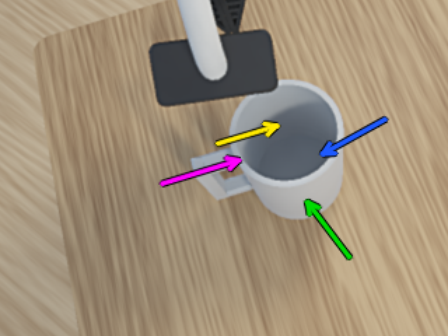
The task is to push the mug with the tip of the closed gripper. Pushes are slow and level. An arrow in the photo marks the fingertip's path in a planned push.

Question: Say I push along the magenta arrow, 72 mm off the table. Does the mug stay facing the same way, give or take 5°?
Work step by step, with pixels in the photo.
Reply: The push goes from (162, 183) to (238, 160).
In the photo, it goes mostly right.
The center of mass is at (285, 160). Projected to the push's height, it's at (281, 148).
The push's line passes through the center of mass.
Pushing right, through the center of mass, slides it with almost no turn.
Answer: Yes
